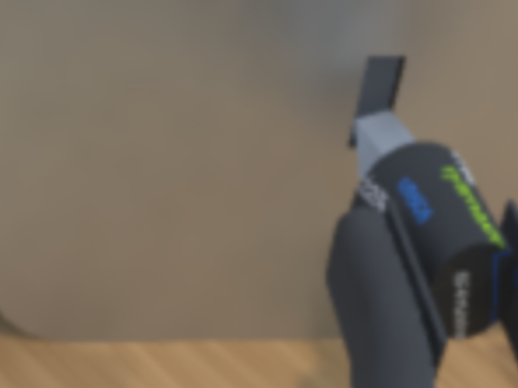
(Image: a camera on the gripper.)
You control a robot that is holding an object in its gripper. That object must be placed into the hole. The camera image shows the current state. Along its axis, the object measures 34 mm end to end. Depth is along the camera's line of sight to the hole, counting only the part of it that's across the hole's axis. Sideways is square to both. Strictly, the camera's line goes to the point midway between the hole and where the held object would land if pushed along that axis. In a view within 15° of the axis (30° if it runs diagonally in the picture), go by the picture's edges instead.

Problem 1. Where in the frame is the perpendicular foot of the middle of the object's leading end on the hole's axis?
(389, 138)
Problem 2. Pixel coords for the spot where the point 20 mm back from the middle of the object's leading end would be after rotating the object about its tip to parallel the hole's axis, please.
(406, 250)
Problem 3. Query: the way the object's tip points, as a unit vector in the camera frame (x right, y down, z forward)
[-0.15, -0.55, 0.82]
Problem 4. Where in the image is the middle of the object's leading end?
(374, 160)
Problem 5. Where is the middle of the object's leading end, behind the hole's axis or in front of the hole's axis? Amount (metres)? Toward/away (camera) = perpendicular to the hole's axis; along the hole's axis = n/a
0.0032 m behind
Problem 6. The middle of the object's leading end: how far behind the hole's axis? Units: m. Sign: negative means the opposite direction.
0.0032
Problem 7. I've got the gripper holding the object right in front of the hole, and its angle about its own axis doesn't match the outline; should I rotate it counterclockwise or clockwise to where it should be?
Rotate it 13° clockwise.
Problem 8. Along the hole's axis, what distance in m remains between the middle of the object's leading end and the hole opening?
0.0088 m
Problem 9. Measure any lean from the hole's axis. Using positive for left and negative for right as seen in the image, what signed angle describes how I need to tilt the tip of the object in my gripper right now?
-11°
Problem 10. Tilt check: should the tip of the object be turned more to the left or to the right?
right
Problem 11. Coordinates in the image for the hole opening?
(376, 103)
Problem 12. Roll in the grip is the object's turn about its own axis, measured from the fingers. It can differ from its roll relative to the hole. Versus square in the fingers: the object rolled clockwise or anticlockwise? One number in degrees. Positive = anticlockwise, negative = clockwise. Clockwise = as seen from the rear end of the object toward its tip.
13
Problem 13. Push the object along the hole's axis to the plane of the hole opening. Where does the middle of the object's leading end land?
(361, 125)
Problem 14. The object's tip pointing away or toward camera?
away
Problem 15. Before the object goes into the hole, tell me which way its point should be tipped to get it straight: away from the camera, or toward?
Toward
